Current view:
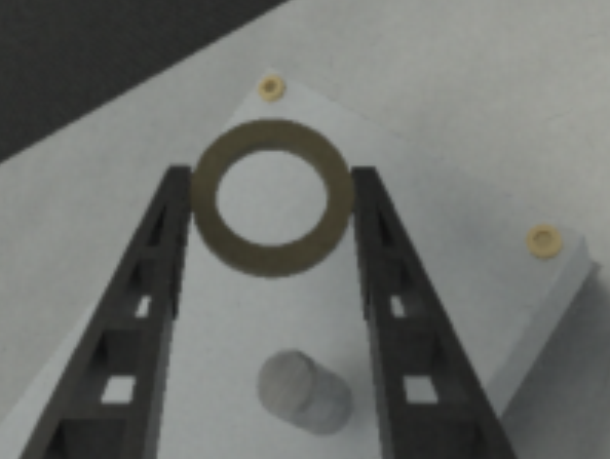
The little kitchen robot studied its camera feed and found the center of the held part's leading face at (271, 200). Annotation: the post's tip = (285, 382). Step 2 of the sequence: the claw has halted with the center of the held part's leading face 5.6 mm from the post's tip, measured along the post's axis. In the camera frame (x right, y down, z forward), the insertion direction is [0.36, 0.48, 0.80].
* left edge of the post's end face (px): (259, 384)
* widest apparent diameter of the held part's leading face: 160 px
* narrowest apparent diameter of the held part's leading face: 149 px
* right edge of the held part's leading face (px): (351, 200)
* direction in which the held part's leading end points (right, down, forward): [0.00, 0.52, 0.86]
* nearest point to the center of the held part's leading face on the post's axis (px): (273, 375)
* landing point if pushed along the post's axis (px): (282, 210)
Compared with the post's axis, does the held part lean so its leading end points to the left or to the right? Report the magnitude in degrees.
21.1° left
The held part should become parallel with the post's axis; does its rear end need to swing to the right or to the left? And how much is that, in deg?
21.1° left
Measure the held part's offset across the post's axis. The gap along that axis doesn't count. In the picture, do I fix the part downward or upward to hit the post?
Fix it downward in the picture.
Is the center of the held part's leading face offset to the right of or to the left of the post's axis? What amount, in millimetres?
0.6 mm left
